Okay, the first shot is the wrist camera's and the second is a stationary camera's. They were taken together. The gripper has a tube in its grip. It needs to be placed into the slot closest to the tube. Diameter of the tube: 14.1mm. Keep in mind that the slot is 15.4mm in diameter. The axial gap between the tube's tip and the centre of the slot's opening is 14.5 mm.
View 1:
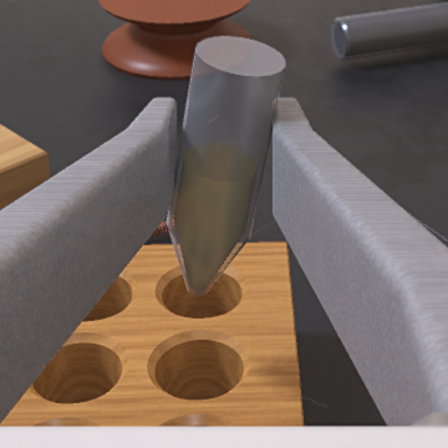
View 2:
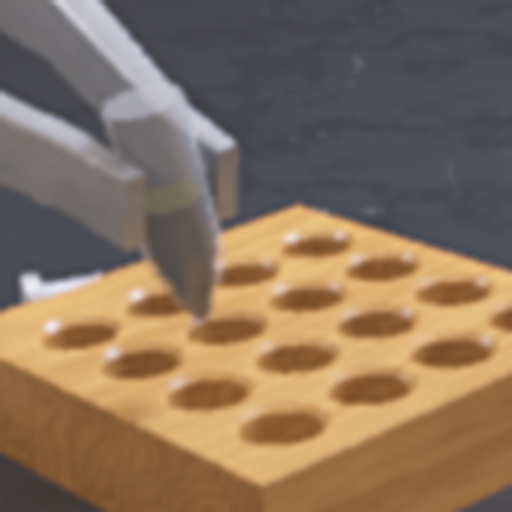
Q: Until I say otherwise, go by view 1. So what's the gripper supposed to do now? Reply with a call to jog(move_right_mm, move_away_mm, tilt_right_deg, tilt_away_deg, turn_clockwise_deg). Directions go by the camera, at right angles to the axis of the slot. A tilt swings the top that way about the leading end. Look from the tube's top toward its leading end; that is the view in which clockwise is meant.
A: jog(-0.1, -0.9, -10, 1, 0)
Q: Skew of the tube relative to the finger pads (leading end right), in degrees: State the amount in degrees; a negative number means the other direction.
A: -10.3
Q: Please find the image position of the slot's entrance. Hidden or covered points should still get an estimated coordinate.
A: (199, 363)
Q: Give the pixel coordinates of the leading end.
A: (197, 289)
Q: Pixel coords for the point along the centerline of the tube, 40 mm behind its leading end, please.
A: (236, 77)
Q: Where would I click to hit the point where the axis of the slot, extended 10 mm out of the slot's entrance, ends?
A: (197, 315)
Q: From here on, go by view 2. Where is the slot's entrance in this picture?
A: (207, 390)
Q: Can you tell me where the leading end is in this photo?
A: (202, 318)
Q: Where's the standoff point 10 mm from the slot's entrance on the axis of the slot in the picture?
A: (202, 340)
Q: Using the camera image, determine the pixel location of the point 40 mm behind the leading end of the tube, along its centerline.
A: (147, 121)
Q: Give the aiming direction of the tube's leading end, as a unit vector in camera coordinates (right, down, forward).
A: [0.24, 0.88, 0.41]
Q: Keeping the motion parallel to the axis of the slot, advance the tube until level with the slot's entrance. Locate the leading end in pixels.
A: (210, 392)
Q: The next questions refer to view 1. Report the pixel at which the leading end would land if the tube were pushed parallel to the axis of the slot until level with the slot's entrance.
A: (199, 359)
